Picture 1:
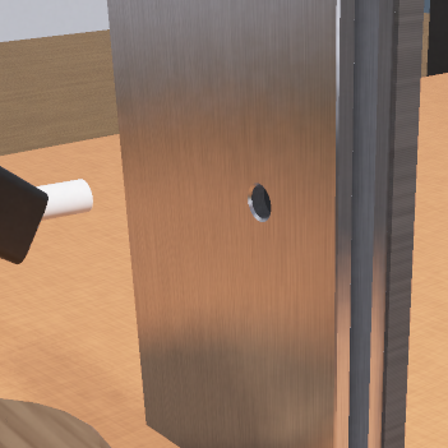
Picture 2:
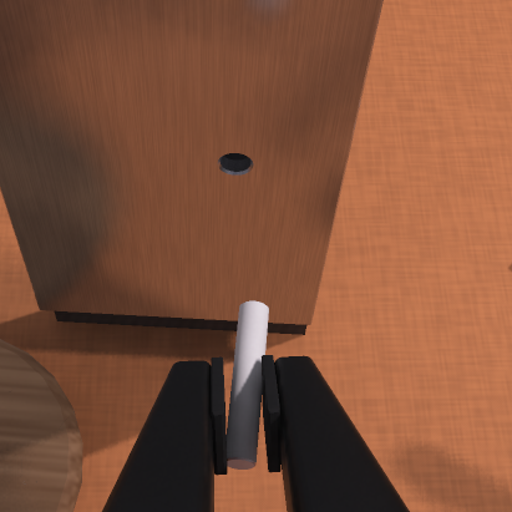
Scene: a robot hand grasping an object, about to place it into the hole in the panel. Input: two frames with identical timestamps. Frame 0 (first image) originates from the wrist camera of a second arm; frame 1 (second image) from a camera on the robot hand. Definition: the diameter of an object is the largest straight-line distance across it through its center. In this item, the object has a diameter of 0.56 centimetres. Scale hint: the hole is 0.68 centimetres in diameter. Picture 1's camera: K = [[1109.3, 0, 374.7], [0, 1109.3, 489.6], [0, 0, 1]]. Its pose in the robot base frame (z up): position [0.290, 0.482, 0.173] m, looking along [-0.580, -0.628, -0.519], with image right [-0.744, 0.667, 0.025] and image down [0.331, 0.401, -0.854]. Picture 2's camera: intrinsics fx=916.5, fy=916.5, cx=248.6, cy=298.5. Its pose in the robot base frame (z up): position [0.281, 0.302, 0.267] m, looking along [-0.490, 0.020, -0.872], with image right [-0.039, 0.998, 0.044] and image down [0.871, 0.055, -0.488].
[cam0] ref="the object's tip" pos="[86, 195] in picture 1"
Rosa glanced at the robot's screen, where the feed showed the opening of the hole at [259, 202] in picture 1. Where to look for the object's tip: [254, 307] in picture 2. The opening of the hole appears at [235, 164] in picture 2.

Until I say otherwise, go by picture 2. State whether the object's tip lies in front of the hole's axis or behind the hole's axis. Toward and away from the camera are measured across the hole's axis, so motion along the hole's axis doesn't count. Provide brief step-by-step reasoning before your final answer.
Picture 2: tip at [254, 307], hole at [235, 164]
Picture 1: tip at [86, 195], hole at [259, 202]
Let g be the gap along the axis, d the offset away from picture 2's camera, and s the offset to the right in picture 2
s ≈ 5.2 mm
In picture 2 it looks 26.4 mm out along the axis: 0.79 g + 0.61 d - 0.01 s = 26.4
In picture 1 it looks -7.6 mm across the axis (down is positive): 0.94 d + 0.34 s = -7.6
Solving: g = 41.2 mm, d = -10.0 mm
So: In front
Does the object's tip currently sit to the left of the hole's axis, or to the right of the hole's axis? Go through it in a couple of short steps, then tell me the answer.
Tip at [254, 307], hole at [235, 164]
Gap along the axis ≈ 41.1 mm
Pushed straight in, it lands at [261, 136]
Its miss has a component of 24.4 px to the right
Scale that way ≈ 4.66 px/mm
Offset = 24.4 / 4.66 = 5.2 mm
So: Right
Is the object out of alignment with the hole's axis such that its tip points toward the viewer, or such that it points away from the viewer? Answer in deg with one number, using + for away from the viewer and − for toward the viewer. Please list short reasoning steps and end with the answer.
If it were straight, the object would be seen about 61° from end-on
It's seen about 61° from end-on
Its tail end leans 61 - 61 = 0°
So: 0
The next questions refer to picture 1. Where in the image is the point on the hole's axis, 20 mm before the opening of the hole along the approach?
[176, 221]
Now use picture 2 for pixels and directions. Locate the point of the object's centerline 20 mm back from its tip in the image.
[245, 405]
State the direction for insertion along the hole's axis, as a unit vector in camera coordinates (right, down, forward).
[0.04, -0.87, 0.49]
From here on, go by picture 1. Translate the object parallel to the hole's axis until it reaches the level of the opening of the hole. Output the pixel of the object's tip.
[273, 158]
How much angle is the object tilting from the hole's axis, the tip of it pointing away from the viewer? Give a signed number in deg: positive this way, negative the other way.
-2
